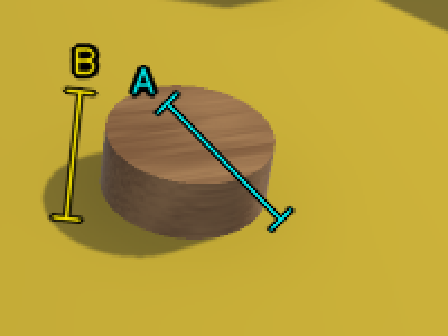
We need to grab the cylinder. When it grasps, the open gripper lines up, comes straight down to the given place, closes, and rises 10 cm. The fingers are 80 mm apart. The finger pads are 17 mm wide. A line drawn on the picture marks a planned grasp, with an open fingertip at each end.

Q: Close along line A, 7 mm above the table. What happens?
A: It's held firmly, and lifts cleanly.
